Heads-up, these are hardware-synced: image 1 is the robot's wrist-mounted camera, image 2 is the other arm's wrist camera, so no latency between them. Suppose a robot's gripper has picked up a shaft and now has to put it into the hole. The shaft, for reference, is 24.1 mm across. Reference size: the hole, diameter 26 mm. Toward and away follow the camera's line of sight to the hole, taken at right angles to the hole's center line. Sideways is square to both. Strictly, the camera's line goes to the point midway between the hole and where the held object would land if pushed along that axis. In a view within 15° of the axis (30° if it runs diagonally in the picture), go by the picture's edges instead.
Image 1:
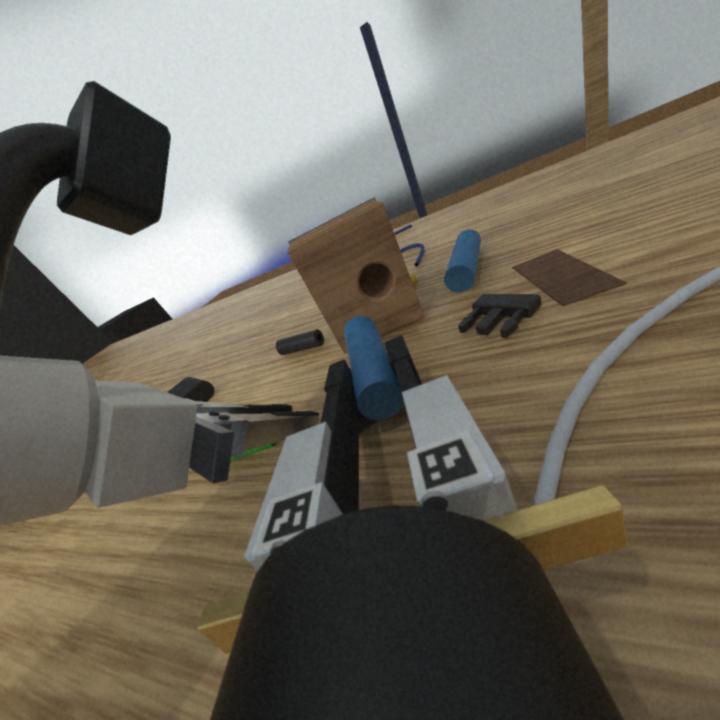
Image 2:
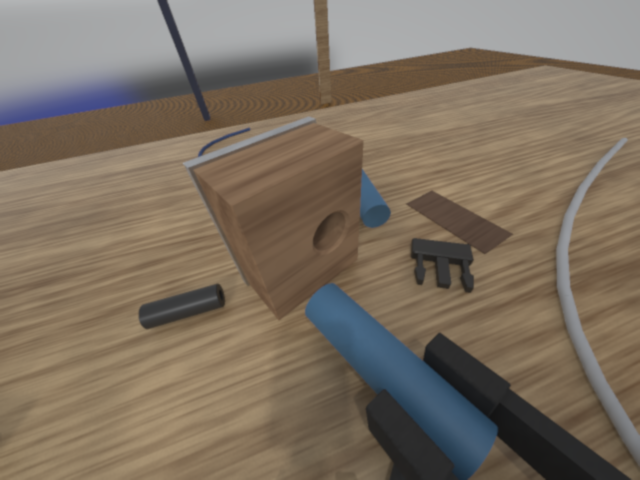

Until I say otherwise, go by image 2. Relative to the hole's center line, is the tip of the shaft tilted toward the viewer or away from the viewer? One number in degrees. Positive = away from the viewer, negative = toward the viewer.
0
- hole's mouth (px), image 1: [376, 281]
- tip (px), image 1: [360, 331]
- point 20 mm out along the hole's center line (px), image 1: [381, 289]
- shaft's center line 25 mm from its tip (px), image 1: [364, 346]
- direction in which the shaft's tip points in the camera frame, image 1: [-0.12, -0.49, 0.86]
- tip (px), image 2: [321, 300]
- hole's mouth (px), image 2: [332, 233]
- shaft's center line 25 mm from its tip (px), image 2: [354, 332]
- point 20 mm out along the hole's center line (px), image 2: [357, 251]
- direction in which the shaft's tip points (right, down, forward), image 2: [-0.65, -0.50, 0.57]
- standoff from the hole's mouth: 18.2 mm
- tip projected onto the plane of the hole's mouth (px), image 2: [302, 281]
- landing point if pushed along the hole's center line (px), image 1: [357, 321]
